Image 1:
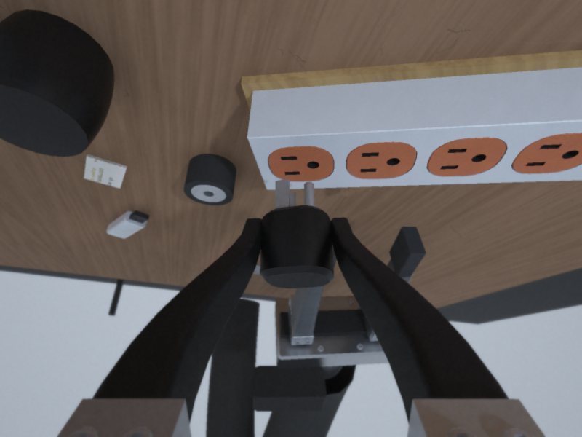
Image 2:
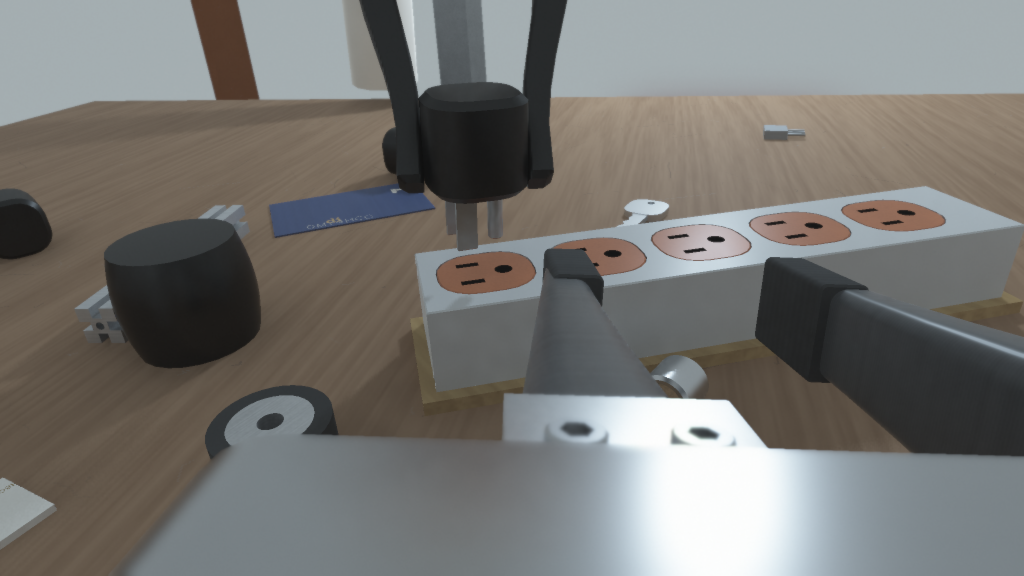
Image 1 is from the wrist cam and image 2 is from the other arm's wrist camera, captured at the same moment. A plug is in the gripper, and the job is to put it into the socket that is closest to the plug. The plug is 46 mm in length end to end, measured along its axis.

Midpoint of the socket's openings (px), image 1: (301, 165)
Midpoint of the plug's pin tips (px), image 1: (296, 185)
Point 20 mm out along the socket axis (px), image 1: (299, 201)
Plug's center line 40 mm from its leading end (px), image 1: (297, 268)
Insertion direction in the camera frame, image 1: [0.04, -0.90, 0.44]
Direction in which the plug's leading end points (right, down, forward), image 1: [0.00, -0.91, 0.42]
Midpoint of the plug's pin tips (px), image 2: (477, 239)
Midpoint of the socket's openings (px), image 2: (485, 271)
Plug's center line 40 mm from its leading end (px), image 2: (473, 111)
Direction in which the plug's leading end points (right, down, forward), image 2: [0.00, 0.88, 0.48]
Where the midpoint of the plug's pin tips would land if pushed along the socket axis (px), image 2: (480, 271)
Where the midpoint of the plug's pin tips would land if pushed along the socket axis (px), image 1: (297, 165)

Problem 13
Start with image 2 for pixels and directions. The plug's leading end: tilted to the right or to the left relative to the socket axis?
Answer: Left

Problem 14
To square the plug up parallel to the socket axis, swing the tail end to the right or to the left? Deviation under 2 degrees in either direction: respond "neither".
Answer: Left

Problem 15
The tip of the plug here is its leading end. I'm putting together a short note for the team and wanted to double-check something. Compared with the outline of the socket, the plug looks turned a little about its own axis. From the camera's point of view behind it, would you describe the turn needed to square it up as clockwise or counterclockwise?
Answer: Clockwise

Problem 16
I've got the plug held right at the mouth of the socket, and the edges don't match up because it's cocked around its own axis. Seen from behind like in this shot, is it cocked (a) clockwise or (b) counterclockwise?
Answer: b
